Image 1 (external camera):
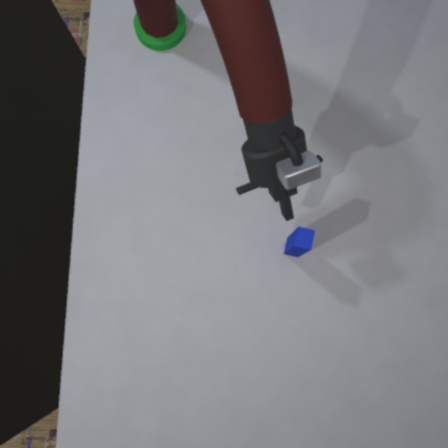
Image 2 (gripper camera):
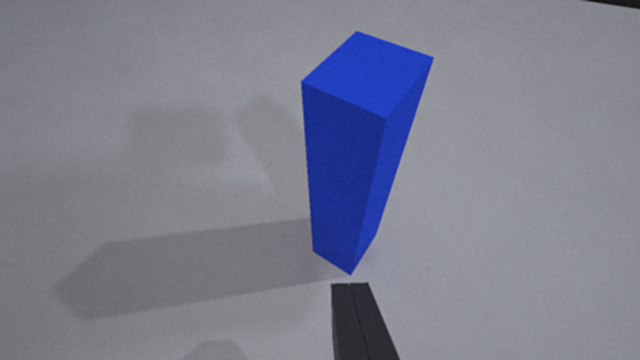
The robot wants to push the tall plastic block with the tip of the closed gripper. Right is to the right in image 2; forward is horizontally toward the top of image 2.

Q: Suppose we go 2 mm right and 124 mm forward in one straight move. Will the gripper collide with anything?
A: Yes
